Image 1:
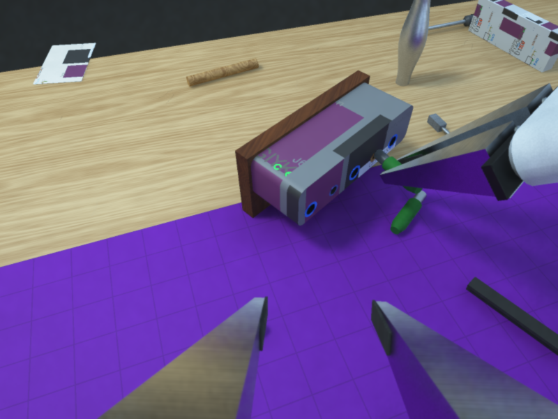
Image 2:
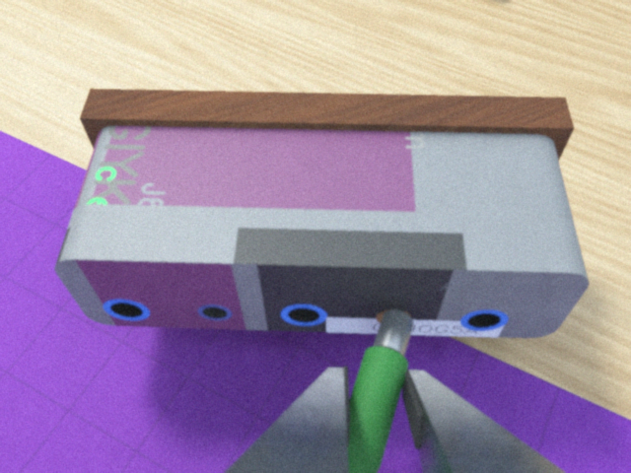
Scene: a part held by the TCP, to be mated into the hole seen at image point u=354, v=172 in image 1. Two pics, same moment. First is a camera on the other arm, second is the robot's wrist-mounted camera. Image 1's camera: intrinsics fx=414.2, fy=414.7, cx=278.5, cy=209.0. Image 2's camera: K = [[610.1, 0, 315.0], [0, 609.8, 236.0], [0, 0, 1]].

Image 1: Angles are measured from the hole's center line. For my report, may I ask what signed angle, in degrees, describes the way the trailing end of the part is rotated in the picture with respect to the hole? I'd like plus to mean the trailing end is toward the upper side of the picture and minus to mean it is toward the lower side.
-10°

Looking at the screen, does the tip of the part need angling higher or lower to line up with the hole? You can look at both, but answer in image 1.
Lower

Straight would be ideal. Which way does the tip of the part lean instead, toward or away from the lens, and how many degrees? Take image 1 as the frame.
Away from the lens, 14°

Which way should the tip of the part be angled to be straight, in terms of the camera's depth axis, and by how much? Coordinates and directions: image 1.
Toward the camera, 14°

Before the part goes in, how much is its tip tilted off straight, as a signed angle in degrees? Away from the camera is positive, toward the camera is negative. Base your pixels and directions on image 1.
+14°

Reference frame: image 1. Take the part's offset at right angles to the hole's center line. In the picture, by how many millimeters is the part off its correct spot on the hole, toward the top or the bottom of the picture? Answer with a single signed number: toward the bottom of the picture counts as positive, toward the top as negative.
-22 mm

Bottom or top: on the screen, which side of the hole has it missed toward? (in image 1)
top

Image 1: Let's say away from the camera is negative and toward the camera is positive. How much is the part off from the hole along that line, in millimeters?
-16 mm
